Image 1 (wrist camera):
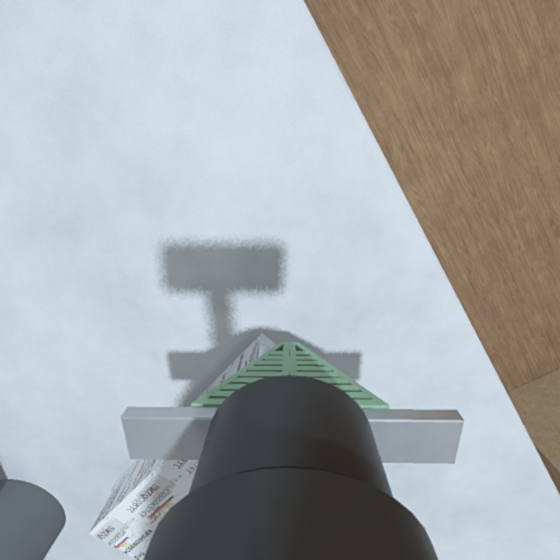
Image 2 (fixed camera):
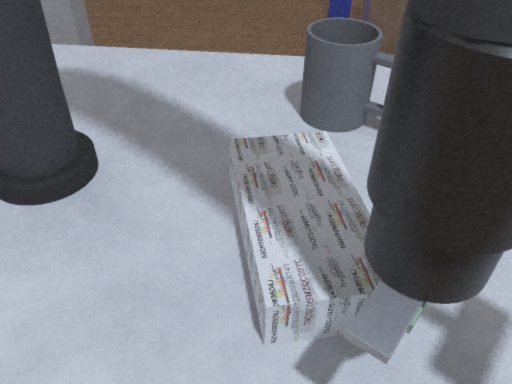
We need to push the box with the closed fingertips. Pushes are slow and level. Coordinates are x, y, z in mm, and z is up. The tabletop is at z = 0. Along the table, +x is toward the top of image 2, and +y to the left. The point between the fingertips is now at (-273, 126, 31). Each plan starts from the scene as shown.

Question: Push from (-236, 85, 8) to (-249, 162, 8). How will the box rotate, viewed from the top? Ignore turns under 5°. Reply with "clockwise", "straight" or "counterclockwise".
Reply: clockwise

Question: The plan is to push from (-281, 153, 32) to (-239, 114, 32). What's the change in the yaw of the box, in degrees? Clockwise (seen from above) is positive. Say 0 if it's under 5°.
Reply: -21

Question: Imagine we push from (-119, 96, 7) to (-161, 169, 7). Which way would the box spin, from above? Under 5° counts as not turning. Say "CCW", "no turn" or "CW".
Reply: CCW

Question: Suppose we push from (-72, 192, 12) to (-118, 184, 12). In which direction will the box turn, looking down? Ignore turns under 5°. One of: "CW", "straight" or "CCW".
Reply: straight

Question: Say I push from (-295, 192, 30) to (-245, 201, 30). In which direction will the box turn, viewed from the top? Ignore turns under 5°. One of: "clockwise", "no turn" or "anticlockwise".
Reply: clockwise

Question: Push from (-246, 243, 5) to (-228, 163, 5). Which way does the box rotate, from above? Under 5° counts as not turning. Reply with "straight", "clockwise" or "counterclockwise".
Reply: counterclockwise

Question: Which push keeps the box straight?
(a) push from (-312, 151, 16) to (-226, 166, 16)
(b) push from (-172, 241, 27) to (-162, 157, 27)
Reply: (a)
